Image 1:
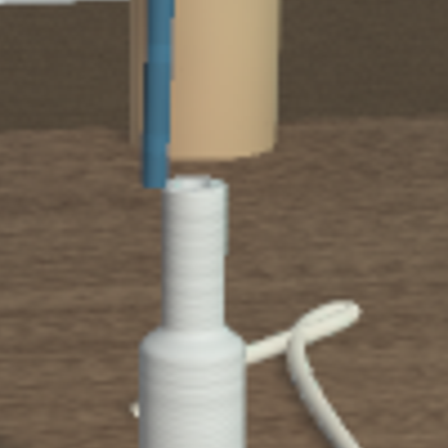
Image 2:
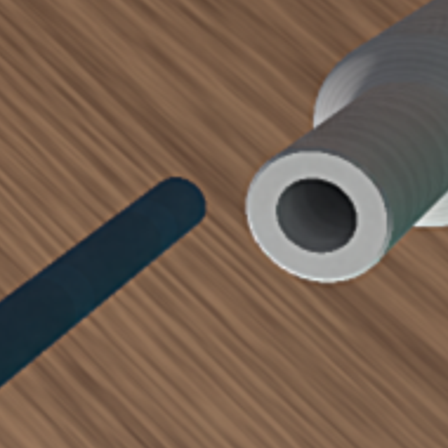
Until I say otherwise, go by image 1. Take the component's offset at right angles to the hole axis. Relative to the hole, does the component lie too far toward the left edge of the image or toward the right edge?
It lies too far toward the left edge.

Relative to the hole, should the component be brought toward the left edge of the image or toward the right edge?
It should be brought toward the right edge.

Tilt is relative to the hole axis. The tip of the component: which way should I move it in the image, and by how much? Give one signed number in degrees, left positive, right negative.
-2°

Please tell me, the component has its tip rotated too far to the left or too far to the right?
Too far to the left.

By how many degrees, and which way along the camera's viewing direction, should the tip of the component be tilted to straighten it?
2° toward the camera

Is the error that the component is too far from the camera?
No

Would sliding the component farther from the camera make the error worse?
No

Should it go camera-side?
No.
